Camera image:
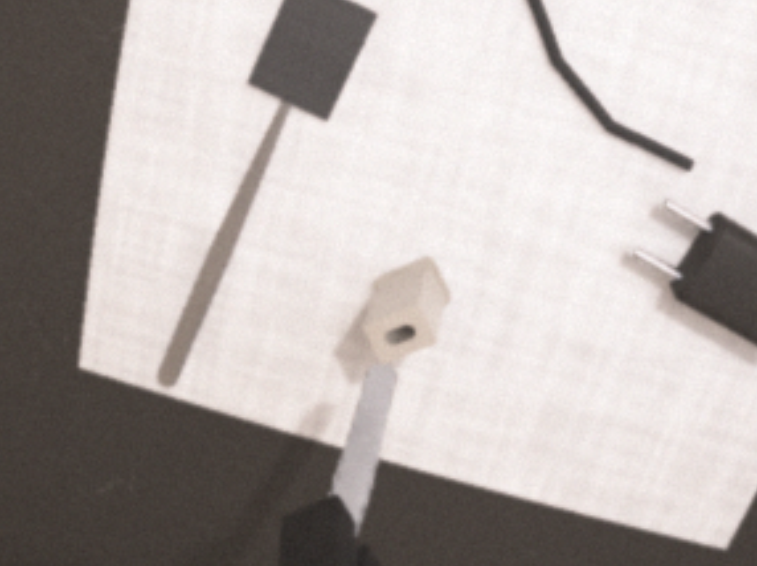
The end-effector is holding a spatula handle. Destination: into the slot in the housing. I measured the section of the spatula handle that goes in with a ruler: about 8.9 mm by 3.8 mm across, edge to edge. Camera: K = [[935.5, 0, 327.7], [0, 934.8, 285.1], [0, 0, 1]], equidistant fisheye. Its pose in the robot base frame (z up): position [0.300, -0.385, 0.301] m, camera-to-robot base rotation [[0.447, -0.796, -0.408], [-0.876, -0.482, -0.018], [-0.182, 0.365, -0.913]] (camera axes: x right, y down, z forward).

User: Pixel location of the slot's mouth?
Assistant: (400, 335)

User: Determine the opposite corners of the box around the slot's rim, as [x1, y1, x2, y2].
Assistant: [384, 324, 415, 345]

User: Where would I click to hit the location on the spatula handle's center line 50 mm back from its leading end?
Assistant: (357, 466)

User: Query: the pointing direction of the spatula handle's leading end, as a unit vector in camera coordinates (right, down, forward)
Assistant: [0.18, -0.38, 0.91]

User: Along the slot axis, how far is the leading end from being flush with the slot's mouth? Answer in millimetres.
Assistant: 29 mm

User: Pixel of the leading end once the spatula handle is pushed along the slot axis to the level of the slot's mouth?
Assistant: (396, 326)

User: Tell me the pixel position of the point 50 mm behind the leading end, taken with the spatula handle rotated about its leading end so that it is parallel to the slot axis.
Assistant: (356, 463)

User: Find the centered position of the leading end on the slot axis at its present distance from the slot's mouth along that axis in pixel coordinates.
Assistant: (388, 377)

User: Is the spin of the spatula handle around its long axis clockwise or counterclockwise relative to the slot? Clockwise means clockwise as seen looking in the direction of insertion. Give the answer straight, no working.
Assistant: Clockwise

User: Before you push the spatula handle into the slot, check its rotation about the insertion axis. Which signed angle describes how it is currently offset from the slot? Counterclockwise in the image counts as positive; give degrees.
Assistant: -27°

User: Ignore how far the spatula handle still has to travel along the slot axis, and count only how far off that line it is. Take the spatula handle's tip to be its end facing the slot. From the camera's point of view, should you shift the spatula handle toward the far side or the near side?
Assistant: The far side

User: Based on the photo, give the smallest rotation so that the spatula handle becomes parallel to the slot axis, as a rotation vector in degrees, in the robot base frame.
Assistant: [-1, 1, 0]

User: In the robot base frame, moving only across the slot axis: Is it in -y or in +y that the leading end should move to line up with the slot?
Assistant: -y

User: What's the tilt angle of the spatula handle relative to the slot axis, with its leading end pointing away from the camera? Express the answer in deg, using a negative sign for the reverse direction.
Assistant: -1

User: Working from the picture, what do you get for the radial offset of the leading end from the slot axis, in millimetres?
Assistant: 3 mm
